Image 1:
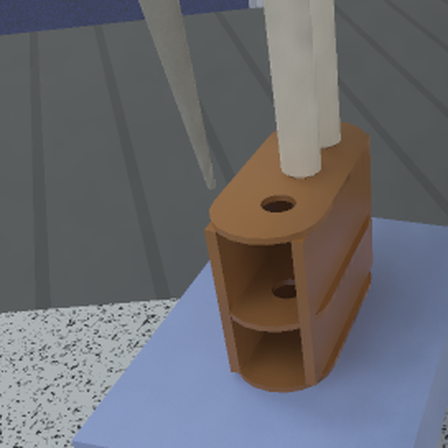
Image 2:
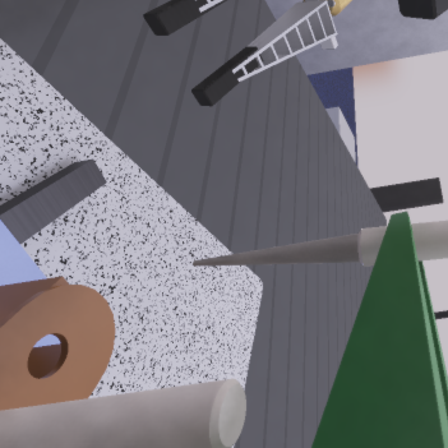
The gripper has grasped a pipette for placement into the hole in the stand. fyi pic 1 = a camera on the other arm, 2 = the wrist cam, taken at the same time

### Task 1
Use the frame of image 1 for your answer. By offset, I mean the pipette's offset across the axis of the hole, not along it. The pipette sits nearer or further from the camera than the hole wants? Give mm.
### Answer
Nearer, 23.8 mm.
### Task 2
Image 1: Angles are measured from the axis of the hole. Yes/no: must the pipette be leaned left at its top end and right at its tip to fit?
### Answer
no
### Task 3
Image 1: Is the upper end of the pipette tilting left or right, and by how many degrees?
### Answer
Left, 5 degrees
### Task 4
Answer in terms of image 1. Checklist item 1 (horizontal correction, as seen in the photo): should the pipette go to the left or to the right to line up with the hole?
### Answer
Right
